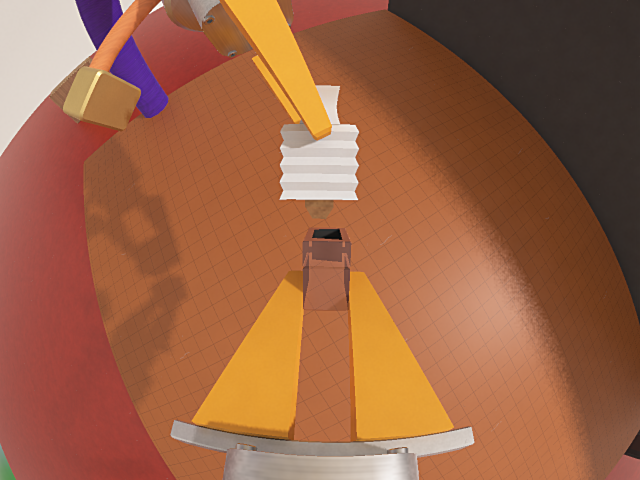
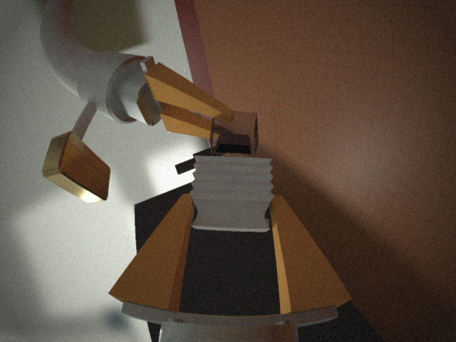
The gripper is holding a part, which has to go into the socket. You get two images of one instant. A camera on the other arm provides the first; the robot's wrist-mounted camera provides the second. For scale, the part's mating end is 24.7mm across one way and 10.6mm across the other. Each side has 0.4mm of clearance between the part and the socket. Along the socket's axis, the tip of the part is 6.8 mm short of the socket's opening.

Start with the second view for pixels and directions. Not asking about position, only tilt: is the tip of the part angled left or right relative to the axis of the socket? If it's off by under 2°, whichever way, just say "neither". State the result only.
neither
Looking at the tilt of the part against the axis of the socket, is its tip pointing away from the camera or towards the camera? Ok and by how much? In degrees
0°
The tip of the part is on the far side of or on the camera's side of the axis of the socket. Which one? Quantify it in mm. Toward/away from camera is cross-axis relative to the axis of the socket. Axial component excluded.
3 mm to the camera's side
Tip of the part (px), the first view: (319, 217)
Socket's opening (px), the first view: (327, 233)
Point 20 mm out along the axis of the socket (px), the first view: (327, 185)
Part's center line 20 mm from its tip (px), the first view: (319, 168)
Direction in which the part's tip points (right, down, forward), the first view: [-0.01, 0.98, 0.20]
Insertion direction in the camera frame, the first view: [-0.01, 0.98, 0.20]
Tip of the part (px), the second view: (233, 155)
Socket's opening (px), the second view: (233, 149)
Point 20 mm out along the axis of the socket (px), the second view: (232, 175)
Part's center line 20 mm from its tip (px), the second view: (232, 183)
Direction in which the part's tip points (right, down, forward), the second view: [0.05, -0.90, 0.42]
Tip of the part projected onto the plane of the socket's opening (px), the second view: (234, 146)
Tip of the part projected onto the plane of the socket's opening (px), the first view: (318, 233)
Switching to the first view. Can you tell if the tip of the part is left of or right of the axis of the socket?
Left
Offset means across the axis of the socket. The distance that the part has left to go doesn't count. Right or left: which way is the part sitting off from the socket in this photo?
left
